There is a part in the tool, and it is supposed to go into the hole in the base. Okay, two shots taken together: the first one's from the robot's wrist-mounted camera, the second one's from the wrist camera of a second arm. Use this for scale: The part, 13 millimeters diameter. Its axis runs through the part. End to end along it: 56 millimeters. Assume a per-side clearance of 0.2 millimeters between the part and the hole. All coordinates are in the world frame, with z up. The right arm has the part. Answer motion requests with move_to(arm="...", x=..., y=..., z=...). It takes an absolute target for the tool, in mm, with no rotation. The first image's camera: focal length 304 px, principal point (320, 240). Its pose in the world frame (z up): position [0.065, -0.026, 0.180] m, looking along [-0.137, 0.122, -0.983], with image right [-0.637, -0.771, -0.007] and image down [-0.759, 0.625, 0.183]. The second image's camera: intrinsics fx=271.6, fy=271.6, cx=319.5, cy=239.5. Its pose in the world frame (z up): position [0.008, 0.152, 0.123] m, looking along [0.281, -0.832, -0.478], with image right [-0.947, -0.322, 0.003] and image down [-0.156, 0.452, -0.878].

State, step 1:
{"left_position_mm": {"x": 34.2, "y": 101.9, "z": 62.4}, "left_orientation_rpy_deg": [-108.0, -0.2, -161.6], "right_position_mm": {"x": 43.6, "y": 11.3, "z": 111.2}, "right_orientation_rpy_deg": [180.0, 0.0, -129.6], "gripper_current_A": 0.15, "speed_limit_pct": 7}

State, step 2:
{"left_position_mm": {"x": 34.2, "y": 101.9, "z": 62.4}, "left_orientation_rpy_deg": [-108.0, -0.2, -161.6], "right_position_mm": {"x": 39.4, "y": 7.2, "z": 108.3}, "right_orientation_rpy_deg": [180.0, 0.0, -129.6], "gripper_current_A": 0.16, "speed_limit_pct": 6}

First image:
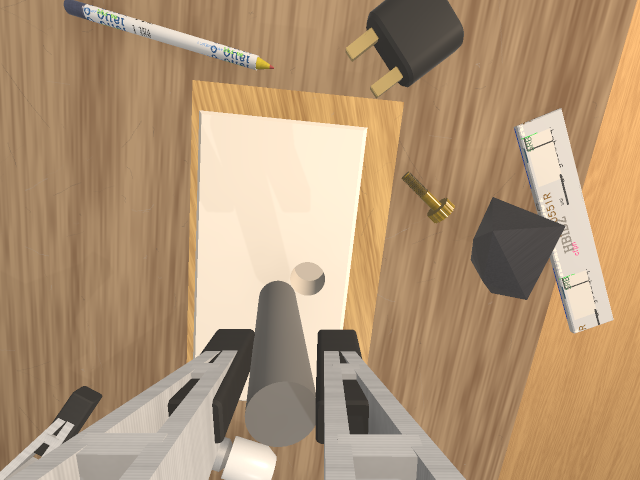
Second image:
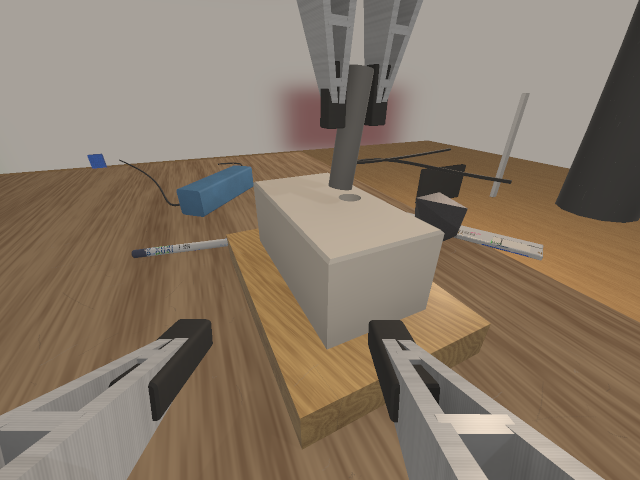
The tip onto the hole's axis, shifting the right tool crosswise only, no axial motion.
move_to(arm="right", x=36.1, y=-3.4, z=108.3)
